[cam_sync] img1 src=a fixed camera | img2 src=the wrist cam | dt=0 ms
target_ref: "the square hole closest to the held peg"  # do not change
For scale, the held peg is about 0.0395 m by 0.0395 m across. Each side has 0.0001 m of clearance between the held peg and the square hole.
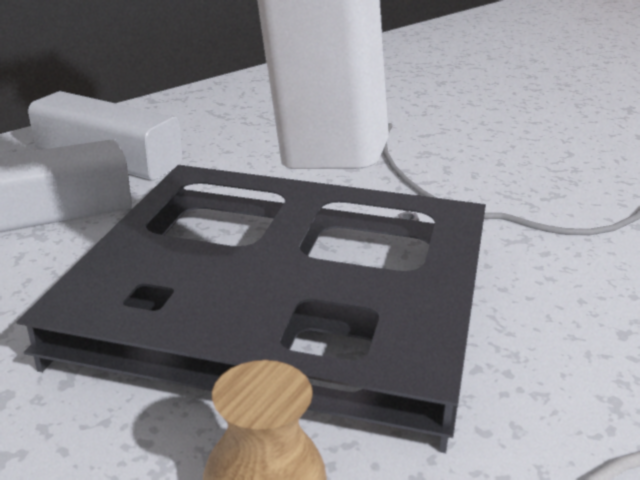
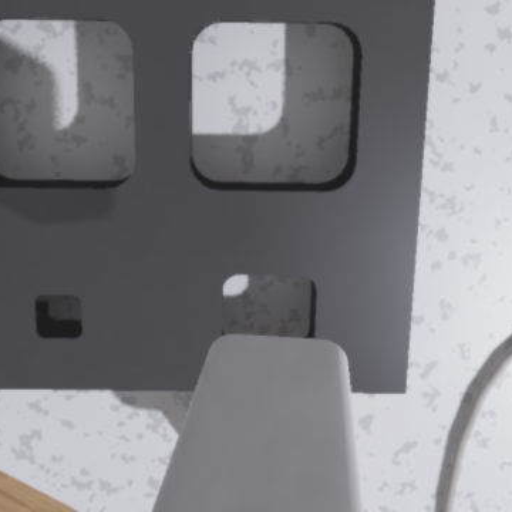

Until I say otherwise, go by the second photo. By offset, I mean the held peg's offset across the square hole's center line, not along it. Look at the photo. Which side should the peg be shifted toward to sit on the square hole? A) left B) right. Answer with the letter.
B
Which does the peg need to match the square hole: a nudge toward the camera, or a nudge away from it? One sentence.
It needs a nudge away from the camera.
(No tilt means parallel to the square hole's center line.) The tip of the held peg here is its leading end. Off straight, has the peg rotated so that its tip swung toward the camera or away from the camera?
Away from the camera
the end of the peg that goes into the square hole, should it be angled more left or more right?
left
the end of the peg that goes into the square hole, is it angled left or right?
right
